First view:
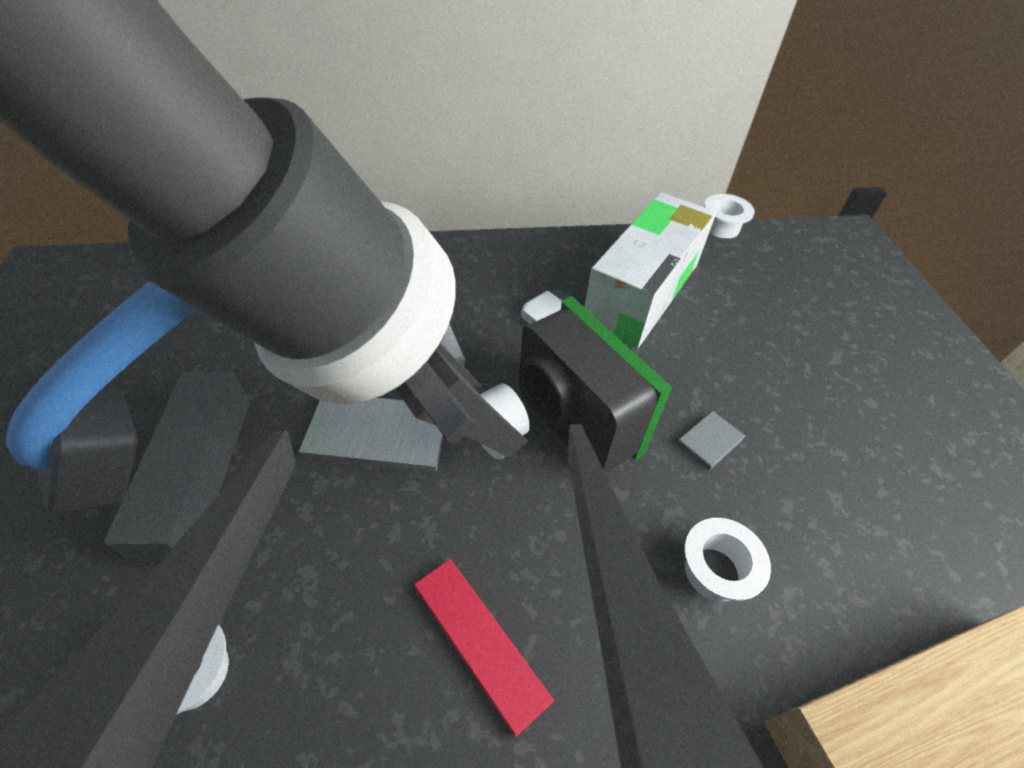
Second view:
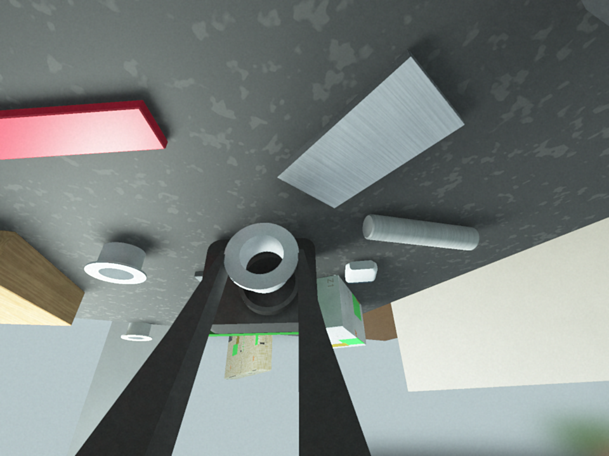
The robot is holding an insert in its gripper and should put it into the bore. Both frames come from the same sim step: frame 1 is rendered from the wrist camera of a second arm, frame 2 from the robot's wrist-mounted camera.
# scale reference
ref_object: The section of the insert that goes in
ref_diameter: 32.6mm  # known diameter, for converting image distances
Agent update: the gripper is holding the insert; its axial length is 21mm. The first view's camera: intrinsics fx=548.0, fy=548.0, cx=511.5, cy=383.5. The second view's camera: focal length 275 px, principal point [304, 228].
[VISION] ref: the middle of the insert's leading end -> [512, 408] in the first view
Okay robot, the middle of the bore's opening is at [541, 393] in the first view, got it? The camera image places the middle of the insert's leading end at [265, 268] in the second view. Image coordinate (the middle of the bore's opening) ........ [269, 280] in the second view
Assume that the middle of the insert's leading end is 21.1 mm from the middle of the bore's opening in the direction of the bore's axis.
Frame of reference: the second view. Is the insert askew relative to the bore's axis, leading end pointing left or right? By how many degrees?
0°
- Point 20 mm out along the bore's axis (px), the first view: [514, 407]
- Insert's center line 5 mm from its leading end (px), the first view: [505, 412]
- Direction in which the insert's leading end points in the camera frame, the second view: [0.00, 0.54, 0.84]
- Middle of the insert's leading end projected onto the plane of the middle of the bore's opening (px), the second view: [269, 280]
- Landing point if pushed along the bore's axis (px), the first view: [541, 393]
